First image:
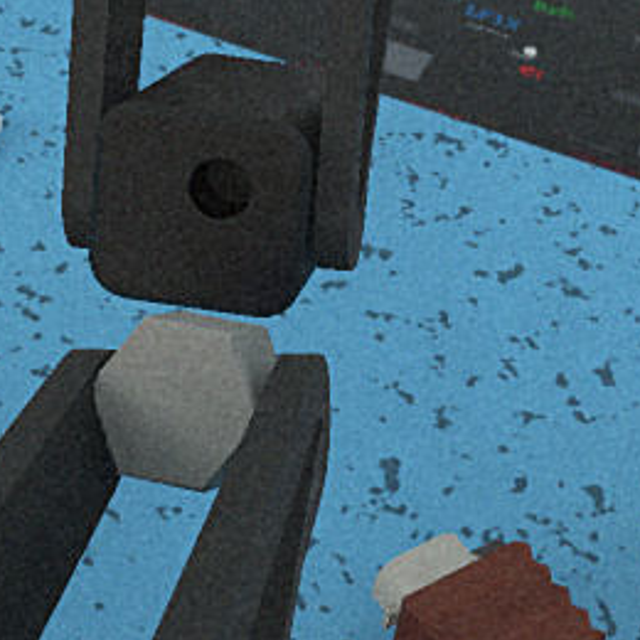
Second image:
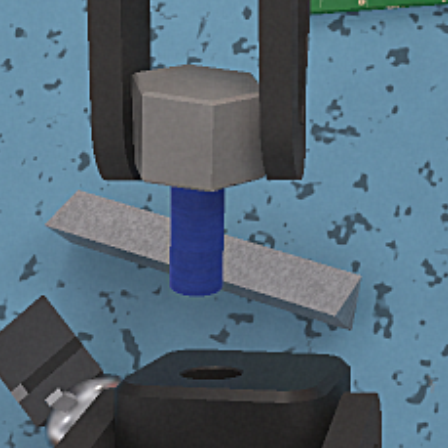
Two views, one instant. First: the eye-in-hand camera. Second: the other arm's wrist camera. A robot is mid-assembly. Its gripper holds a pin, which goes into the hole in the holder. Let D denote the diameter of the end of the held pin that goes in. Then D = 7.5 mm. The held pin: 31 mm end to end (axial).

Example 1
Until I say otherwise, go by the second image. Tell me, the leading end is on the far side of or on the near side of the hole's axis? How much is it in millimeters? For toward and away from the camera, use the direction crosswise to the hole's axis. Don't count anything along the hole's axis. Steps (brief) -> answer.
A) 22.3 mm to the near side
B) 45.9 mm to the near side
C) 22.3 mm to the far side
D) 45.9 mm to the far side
The second image: leading end at [196, 285], hole at [211, 372]
The first image: leading end at [259, 379], hole at [219, 190]
Let g be the gap along the axis, d the offset away from the second image's camera, and s the offset to the right in the second image
s ≈ -2.0 mm
In the second image it looks 12.7 mm out along the axis: 0.98 g + 0.21 d = 12.7
In the first image it looks 19.6 mm across the axis (down is positive): 0.83 d - 0.55 s = 19.6
Solving: g = 8.2 mm, d = 22.3 mm
Answer: C
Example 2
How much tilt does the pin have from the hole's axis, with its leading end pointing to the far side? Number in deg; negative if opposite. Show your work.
If it were straight, the pin would be seen about 81° from end-on
It's seen about 66° from end-on
Its tail end leans 81 - 66 = 15° to the near side, so its leading end points to the far side
Answer: 15
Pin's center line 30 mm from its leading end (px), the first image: [175, 404]
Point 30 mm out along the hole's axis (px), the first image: [150, 257]
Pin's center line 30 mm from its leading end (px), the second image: [199, 85]
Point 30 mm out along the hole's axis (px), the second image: [210, 142]
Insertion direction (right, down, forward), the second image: [-0.03, 0.99, 0.13]
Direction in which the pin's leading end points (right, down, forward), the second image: [-0.11, 0.92, 0.37]
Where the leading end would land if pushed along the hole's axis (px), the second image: [196, 340]
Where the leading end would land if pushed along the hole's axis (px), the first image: [273, 356]
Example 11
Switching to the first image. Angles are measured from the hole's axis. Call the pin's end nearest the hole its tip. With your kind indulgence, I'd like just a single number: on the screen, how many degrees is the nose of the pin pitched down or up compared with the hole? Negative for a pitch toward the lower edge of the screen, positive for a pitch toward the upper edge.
-15°
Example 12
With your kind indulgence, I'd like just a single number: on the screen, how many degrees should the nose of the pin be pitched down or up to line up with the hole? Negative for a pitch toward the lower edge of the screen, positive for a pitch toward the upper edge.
+15°
